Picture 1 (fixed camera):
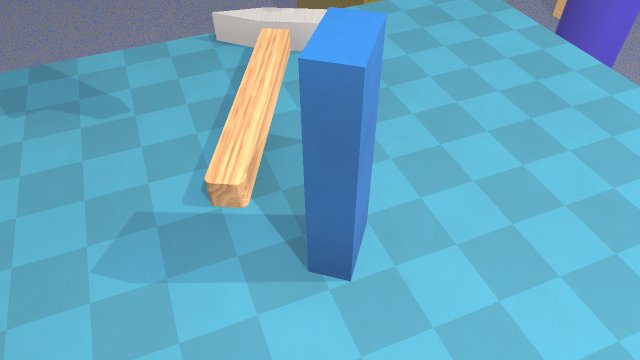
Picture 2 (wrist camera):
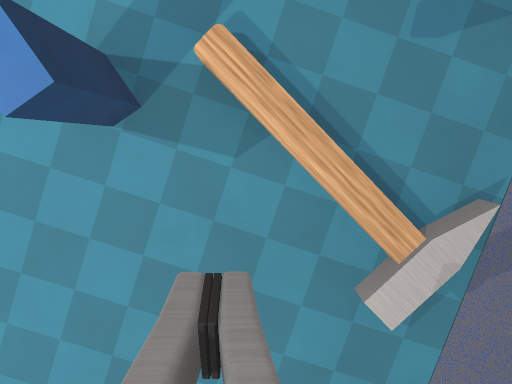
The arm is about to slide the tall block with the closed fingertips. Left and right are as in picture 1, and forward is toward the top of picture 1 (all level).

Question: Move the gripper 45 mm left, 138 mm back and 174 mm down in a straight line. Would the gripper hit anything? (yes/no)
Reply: yes
